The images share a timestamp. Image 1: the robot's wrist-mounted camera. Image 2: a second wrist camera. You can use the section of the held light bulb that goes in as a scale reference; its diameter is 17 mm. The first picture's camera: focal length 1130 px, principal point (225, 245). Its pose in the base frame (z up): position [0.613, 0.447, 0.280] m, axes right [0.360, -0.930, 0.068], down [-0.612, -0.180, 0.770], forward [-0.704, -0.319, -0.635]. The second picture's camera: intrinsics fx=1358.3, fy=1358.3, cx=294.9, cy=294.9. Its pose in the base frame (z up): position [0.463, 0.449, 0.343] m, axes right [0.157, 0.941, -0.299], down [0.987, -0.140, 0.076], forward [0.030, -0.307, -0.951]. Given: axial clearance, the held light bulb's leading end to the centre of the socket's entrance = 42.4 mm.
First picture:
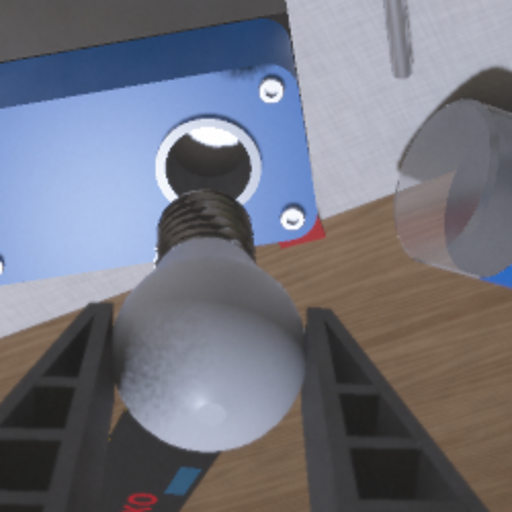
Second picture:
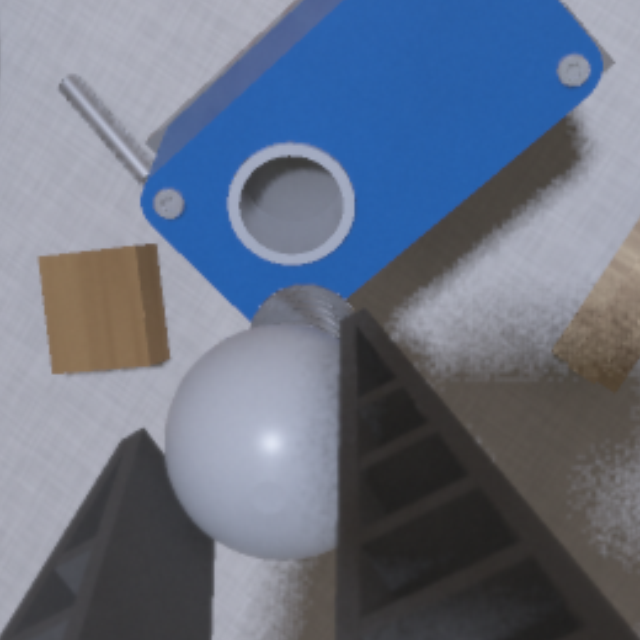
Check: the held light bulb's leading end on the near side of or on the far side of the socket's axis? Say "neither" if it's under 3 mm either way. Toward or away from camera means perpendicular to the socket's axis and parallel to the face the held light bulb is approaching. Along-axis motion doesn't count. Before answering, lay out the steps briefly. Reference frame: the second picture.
The second picture: leading end at (307, 334), socket at (291, 205)
The first picture: leading end at (204, 229), socket at (208, 168)
Let g be the gap along the axis, d the offset away from the second picture's camera, and s the offset to the right in the second picture
s ≈ 3.5 mm
In the second picture it looks 18.8 mm out along the axis: 0.33 g + 0.94 d - 0.02 s = 18.8
In the first picture it looks 10.6 mm out along the axis: 0.39 g - 0.78 d - 0.5 s = 10.6
Solving: g = 42.2 mm, d = 5.3 mm
=> Far side

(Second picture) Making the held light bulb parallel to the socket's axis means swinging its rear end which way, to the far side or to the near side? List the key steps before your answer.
If it were straight, the held light bulb would be seen about 25° from end-on
It's seen about 22° from end-on
Its rear end leans 25 - 22 = 3° to the near side, so its leading end points to the far side
=> Far side

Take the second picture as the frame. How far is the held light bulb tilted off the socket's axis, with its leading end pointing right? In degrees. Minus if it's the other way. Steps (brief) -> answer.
Leading end at (307, 334)
30 mm back along its center line: (286, 422)
If it were straight, that would be at (304, 433)
The difference has a component of 18.7 px left
At about 7.88 px/mm, that's 18.7 / 7.88 = 2.4 mm
Its rear end leans asin(2.4 / 30) = 5° that way, so its leading end points right
=> +5
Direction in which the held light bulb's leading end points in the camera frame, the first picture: [-0.03, -0.52, 0.85]
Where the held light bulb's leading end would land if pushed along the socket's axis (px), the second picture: (310, 234)
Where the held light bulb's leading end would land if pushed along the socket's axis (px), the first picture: (208, 140)
